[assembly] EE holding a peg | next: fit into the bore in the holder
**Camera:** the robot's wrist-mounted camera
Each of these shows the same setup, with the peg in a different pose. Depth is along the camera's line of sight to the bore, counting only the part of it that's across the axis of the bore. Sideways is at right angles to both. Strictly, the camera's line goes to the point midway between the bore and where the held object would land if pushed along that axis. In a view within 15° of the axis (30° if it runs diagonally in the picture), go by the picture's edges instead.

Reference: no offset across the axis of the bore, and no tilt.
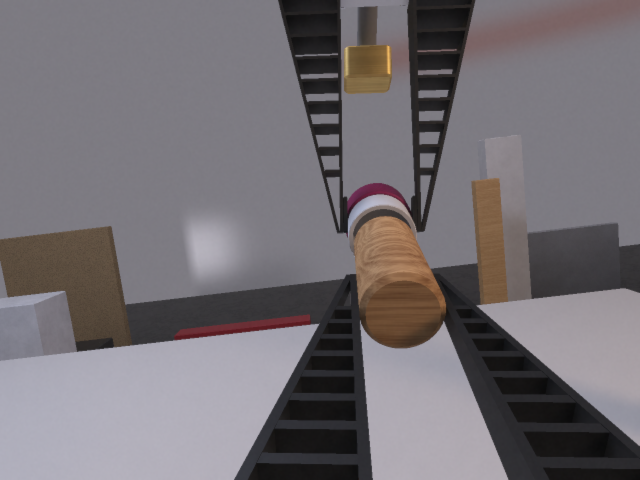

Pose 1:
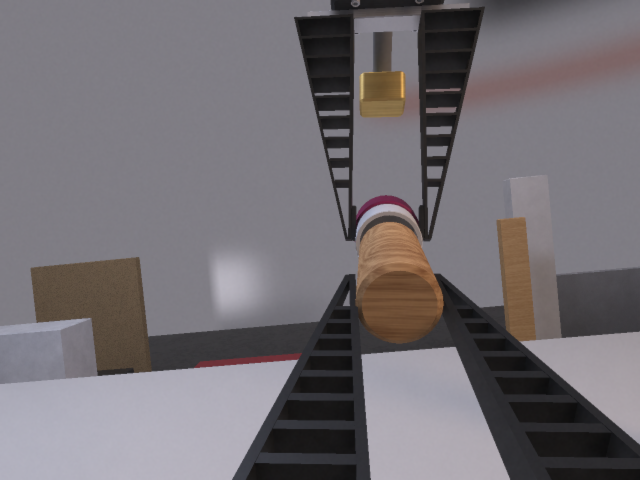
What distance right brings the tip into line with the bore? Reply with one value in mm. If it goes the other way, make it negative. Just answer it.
0.3

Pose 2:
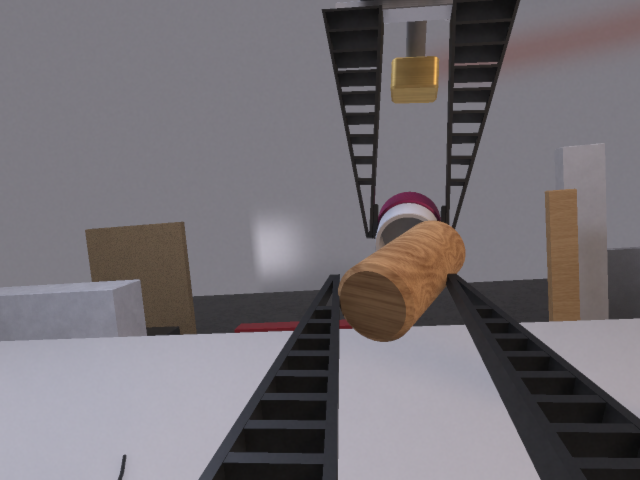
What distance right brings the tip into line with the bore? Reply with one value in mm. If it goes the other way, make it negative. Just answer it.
-12.1

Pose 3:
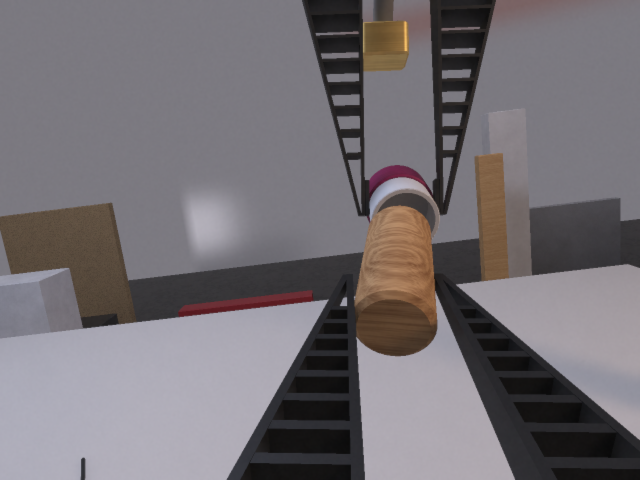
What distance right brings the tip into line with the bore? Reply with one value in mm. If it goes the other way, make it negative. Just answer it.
4.2

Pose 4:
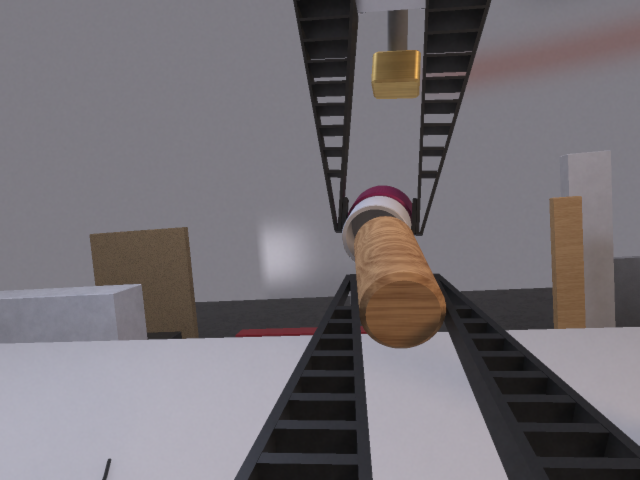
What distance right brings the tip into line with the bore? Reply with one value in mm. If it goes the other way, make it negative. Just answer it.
-4.4

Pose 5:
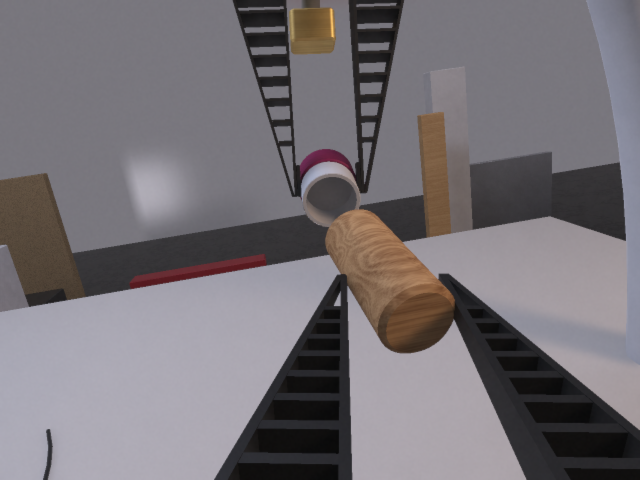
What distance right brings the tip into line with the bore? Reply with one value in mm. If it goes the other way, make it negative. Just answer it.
-5.8

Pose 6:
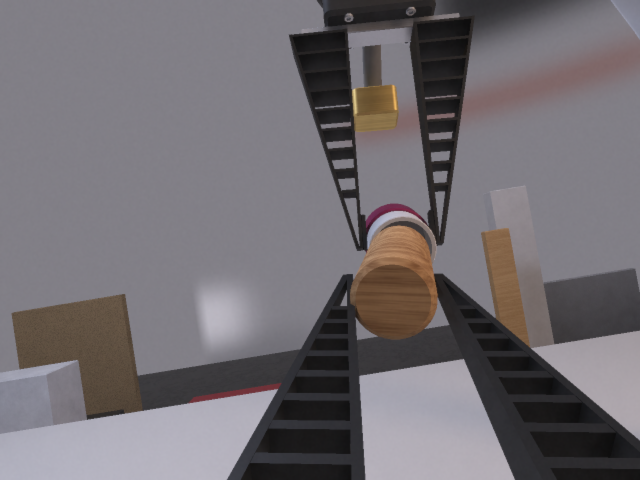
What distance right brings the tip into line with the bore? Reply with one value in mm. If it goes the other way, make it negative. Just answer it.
2.9

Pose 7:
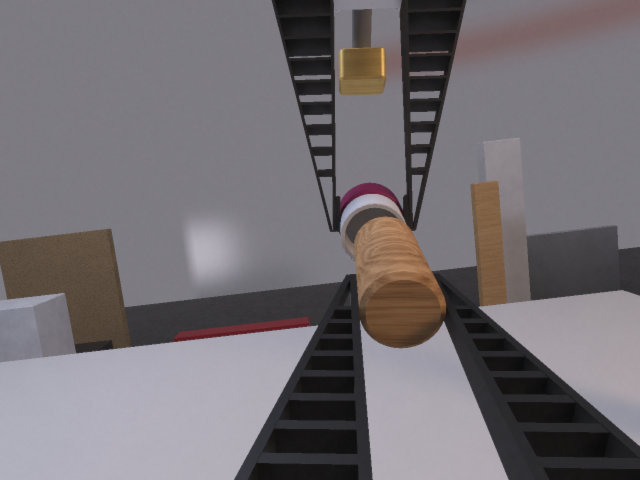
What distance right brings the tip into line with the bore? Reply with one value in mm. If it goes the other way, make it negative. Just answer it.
-3.5
